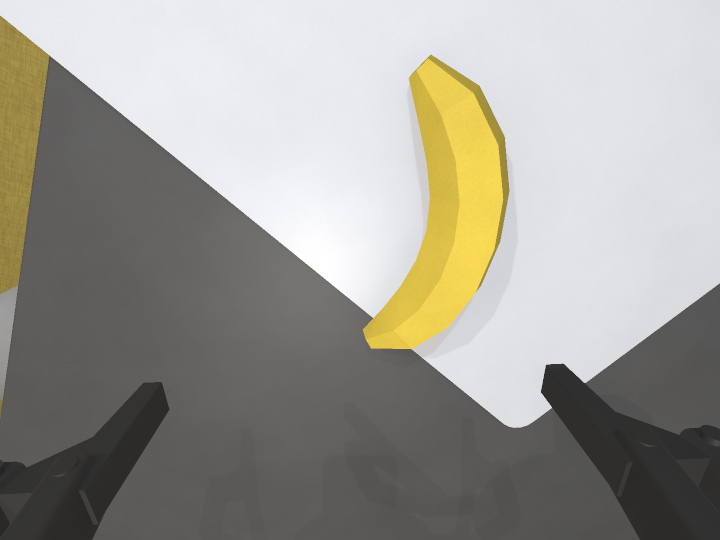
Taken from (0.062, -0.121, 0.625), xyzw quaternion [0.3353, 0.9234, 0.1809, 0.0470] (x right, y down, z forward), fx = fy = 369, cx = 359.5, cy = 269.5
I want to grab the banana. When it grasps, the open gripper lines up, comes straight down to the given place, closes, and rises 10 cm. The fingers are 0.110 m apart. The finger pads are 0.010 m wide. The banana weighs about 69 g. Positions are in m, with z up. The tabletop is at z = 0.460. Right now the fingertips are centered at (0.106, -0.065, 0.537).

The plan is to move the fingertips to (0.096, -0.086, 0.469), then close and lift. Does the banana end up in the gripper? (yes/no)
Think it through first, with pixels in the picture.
Open fingertips: (212, 248) and (462, 238)
Their height above the table: 0.009 m
Way in: a finger hits the banana at (490, 248).
Answer: no

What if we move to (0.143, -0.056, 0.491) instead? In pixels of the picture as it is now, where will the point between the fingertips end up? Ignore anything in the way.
(299, 375)
